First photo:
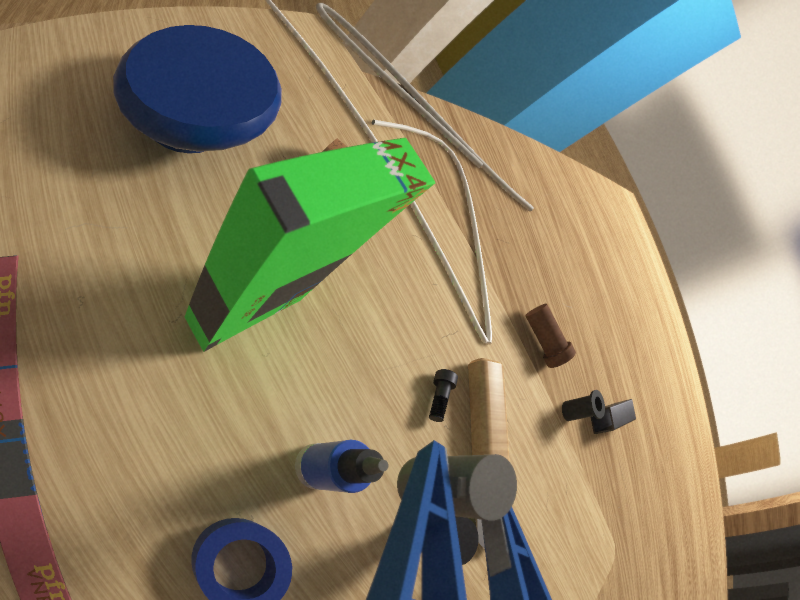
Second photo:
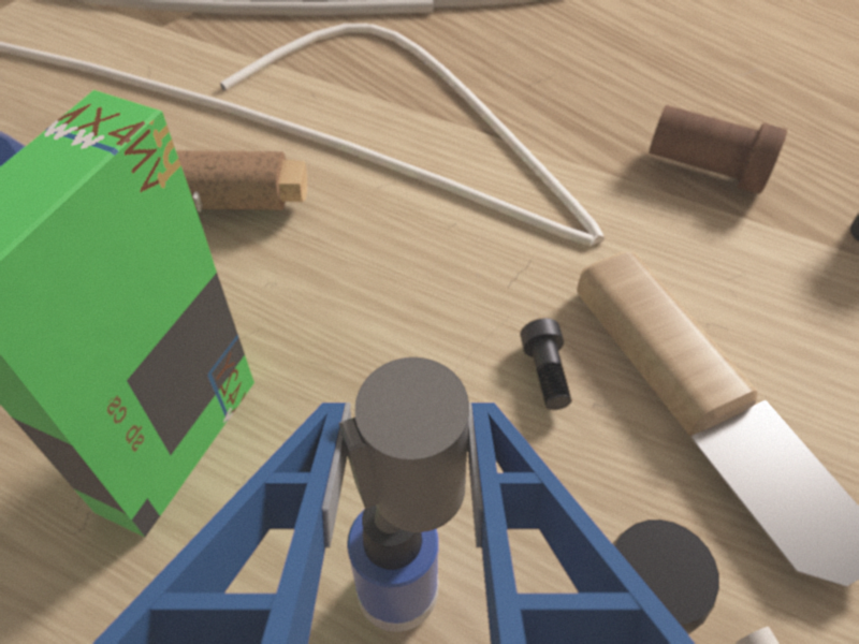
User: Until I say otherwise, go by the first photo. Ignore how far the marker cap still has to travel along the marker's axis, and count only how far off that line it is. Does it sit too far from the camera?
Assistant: Yes.

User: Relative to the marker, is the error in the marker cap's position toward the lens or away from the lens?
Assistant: Away from the lens

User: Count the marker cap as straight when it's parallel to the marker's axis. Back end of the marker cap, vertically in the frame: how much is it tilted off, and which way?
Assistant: 3°, down

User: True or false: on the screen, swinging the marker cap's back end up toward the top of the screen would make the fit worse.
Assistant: False

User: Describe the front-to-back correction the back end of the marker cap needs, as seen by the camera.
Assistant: Leaning away from the camera

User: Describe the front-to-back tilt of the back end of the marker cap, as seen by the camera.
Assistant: Leaning toward the camera

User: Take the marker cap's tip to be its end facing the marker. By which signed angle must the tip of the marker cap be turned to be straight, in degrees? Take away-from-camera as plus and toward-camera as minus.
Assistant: -3°

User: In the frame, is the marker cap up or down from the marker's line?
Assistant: It's down from the line in the frame.

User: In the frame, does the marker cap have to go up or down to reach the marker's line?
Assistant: It has to go up in the frame.
